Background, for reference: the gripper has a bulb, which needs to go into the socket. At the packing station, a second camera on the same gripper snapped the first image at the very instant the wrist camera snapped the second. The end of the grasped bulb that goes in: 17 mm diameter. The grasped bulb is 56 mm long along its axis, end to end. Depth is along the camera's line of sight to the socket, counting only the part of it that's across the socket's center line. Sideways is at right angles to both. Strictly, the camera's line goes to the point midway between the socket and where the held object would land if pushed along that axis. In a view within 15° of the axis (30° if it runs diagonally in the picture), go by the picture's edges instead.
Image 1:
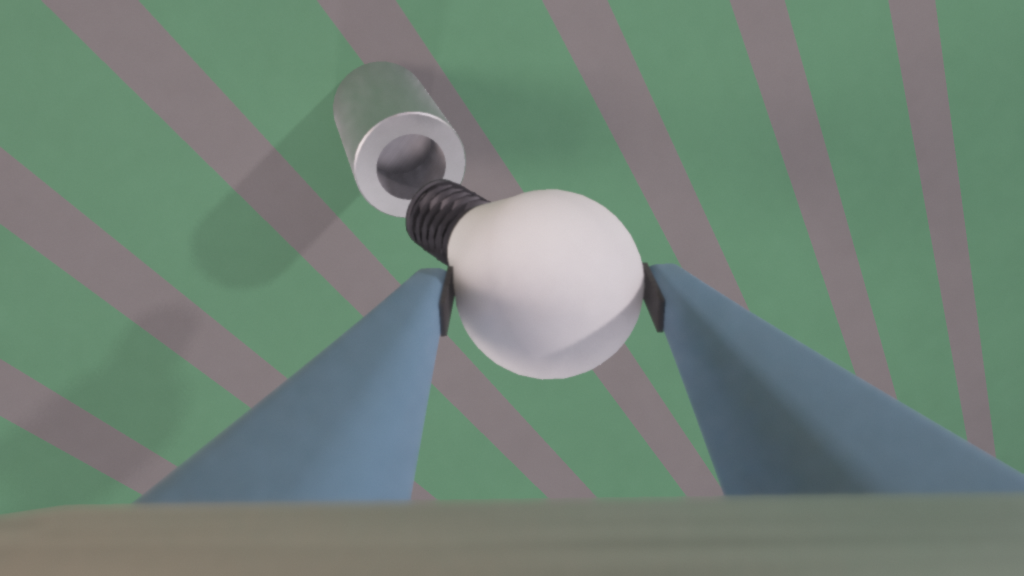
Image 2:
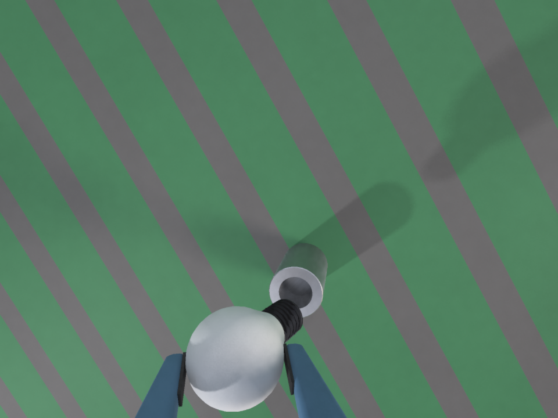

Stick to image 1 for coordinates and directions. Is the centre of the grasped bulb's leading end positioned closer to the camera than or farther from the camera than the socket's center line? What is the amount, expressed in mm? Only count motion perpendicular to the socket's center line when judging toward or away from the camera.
0 mm
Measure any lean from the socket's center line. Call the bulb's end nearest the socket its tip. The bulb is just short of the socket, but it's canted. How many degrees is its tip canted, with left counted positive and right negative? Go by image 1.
+20°
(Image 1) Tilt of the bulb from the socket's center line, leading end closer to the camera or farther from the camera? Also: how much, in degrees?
Closer, 8°
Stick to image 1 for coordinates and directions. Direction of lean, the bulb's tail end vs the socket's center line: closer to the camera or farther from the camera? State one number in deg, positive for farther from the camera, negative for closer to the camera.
8
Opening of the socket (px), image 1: [411, 167]
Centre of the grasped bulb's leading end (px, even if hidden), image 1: [434, 212]
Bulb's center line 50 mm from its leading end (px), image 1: [591, 311]
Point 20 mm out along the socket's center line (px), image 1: [429, 201]
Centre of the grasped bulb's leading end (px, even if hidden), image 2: [287, 315]
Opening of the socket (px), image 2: [295, 293]
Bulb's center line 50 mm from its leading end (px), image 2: [214, 372]
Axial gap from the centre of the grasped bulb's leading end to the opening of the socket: 26 mm
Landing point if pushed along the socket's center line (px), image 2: [295, 292]
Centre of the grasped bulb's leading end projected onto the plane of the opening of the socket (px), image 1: [411, 168]
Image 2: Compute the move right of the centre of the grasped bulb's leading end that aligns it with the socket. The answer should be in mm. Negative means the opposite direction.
0
